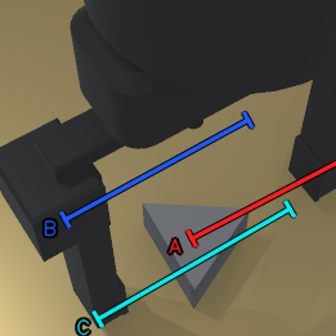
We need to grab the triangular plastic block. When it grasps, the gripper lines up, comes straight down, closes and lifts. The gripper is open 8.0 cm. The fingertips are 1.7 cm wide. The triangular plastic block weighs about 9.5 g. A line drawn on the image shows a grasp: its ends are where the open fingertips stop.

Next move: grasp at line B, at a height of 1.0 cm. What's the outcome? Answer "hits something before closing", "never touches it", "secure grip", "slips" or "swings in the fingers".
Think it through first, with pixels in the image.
Open fingertips: [65, 219] and [248, 119]
Way in: clear.
Between the pads: nothing. They close 0.4 cm to the side of it.
Answer: never touches it
